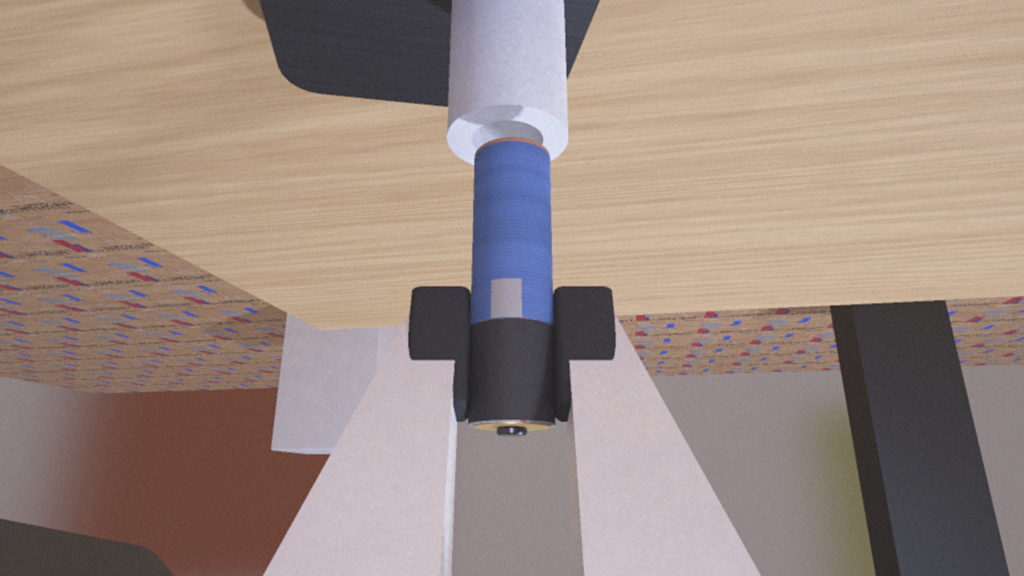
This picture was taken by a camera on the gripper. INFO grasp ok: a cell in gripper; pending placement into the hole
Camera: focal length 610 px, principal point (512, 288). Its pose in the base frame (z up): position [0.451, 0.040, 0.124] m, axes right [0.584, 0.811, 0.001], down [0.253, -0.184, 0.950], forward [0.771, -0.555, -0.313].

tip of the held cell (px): (512, 156)
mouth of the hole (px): (507, 140)
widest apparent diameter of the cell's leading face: 76 px
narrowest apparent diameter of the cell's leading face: 39 px
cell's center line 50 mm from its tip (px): (511, 427)
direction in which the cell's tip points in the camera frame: [0.00, -0.95, 0.31]
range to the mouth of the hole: 12.9 cm
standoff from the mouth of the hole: 8.6 mm
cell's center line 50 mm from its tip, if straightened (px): (512, 427)
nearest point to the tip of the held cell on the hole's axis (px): (507, 178)
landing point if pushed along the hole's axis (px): (512, 116)
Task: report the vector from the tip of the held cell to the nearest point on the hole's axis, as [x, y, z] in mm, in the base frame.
[6.3, -5.7, 0.0]
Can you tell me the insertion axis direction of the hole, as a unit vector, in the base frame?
[0.00, 0.00, -1.00]
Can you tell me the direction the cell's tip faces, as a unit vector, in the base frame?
[0.00, 0.00, -1.00]
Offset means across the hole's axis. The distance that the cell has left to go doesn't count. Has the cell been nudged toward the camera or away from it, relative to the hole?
Toward it
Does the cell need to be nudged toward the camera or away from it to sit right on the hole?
Away from it
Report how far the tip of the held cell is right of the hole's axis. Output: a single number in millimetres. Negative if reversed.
0.9
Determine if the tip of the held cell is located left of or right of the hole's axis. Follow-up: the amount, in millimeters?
right, 0.9 mm
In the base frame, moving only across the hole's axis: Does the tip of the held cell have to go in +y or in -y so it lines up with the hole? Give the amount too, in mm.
-y, 5.7 mm
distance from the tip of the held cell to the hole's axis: 8.5 mm
